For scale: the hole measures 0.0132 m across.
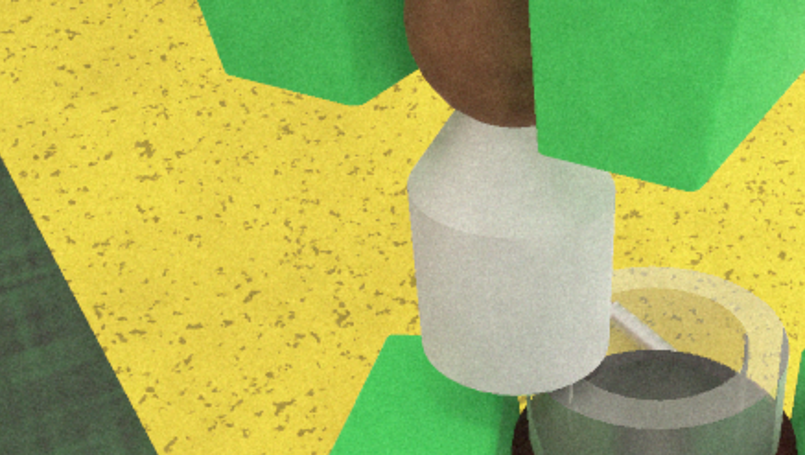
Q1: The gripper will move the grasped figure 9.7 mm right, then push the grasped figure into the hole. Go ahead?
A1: Not yet. Swing the grasped figure's rear end 3.2° left, pivoting on its leading end. Then make that move, and push it straight in.

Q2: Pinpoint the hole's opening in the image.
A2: x=656, y=340

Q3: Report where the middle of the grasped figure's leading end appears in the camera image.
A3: x=517, y=342

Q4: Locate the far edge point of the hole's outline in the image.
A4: x=650, y=287

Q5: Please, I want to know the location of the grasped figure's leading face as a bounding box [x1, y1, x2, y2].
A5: [430, 294, 600, 395]

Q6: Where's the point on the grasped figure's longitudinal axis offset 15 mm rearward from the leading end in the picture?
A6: x=512, y=142

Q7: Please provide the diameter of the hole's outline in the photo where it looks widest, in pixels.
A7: 185

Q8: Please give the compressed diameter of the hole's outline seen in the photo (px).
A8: 112

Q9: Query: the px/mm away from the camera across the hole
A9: 8.5

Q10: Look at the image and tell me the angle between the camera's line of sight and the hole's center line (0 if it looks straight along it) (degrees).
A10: 53.0

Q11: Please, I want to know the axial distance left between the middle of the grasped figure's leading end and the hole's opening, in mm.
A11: 0.5

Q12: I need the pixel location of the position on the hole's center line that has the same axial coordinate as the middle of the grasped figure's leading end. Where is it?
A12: x=656, y=335

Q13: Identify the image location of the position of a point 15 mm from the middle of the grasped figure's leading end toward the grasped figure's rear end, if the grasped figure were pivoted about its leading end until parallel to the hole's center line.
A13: x=498, y=142

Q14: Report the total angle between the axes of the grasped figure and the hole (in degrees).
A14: 3.2
